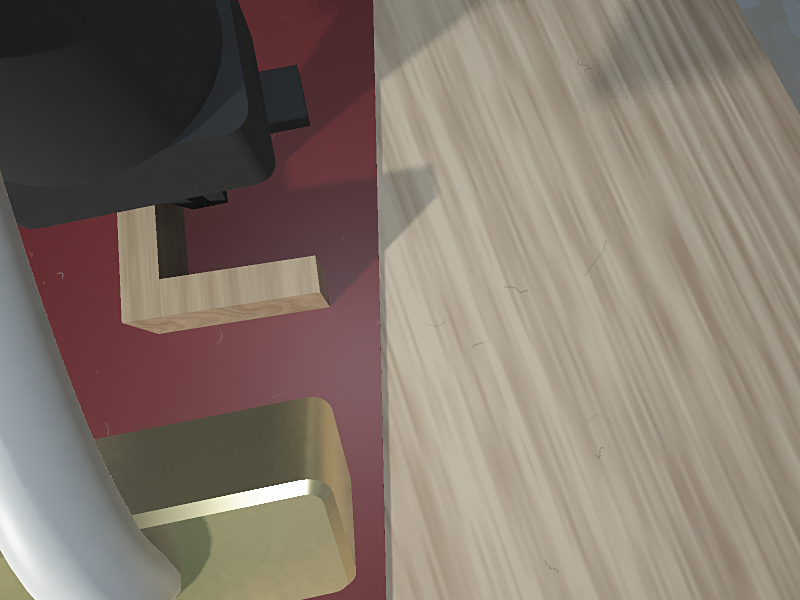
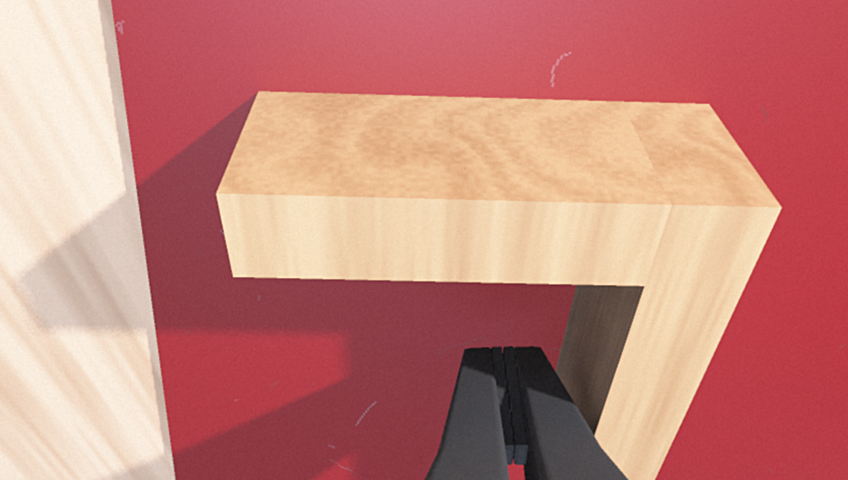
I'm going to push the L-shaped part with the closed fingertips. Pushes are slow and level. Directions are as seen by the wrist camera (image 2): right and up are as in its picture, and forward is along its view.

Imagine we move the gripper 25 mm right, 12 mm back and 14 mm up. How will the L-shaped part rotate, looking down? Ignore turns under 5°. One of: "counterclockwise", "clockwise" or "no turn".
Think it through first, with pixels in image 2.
The push goes from (501, 354) to (645, 287).
In image 2, it goes mostly right.
The center of mass is at (555, 264). Projected to the push's height, it's at (550, 241).
The push's line passes below the center of mass.
Pushing right, below the center of mass, turns it counterclockwise.
Answer: counterclockwise

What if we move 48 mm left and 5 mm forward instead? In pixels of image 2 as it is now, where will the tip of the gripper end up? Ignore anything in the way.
(267, 350)
